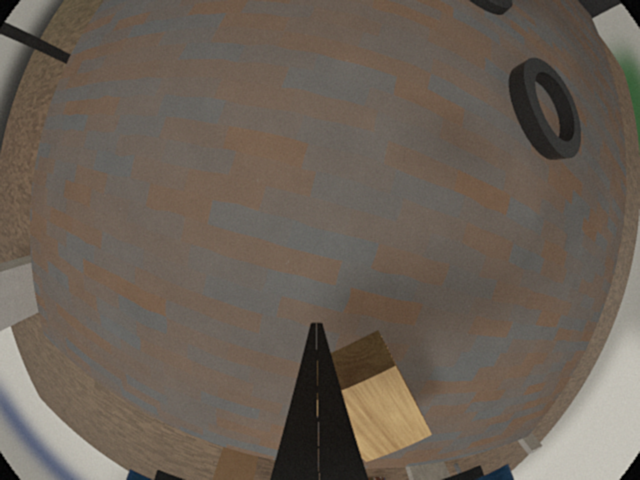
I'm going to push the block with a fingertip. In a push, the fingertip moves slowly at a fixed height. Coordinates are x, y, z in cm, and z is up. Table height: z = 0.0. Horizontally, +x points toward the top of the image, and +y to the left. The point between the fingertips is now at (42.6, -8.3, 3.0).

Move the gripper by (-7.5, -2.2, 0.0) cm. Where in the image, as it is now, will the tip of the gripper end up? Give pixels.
(345, 404)

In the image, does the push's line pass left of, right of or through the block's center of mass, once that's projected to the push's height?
Left of it

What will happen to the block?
It slides, and turns counterclockwise by about 15° (seen from above).

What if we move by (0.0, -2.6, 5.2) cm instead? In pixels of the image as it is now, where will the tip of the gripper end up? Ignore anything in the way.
(376, 377)

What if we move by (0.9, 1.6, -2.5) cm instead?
(293, 297)
